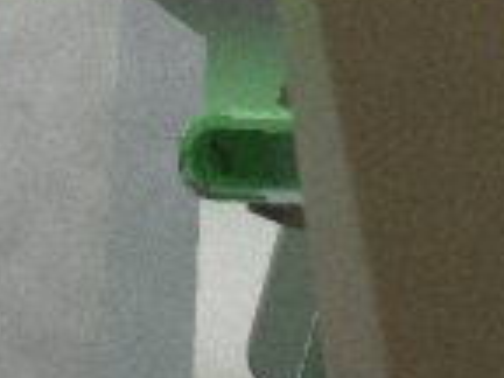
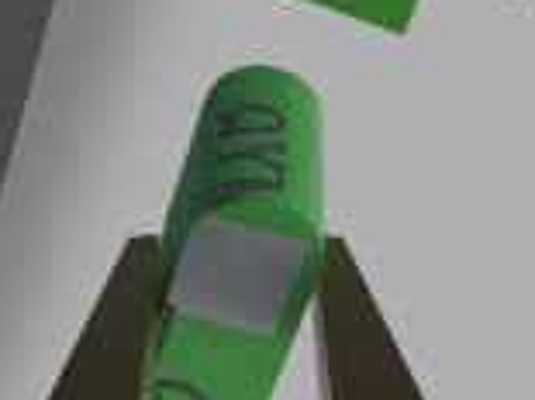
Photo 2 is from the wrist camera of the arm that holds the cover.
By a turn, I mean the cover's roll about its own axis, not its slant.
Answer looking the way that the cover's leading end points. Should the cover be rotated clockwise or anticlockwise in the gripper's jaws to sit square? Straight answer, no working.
anticlockwise
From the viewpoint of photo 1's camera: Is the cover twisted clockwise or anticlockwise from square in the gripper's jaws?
anticlockwise
